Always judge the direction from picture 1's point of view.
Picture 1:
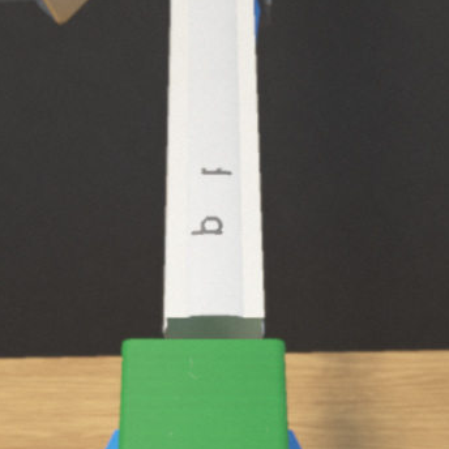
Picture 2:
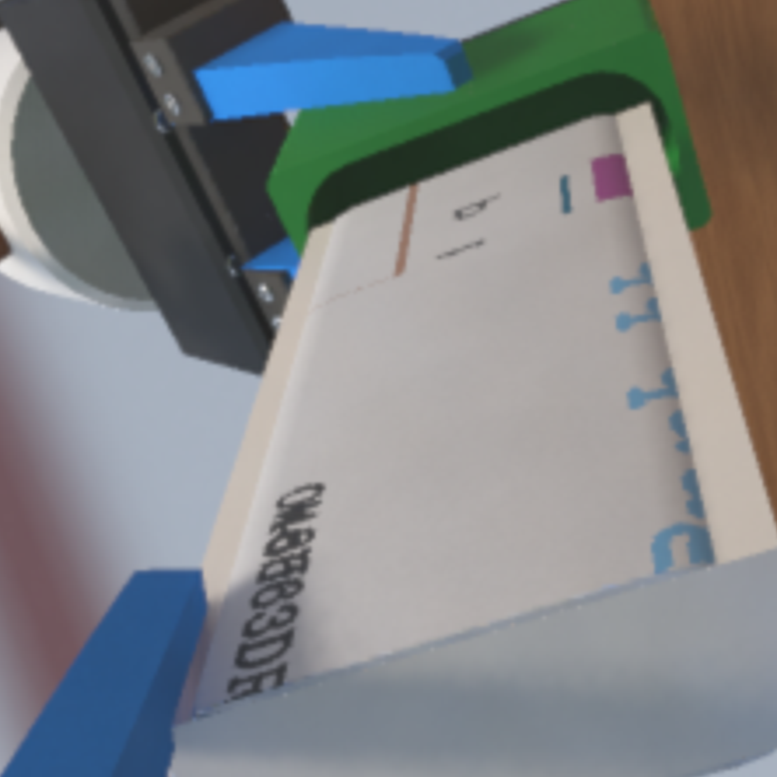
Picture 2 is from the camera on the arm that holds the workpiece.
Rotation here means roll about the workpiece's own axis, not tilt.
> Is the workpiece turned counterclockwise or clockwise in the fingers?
clockwise
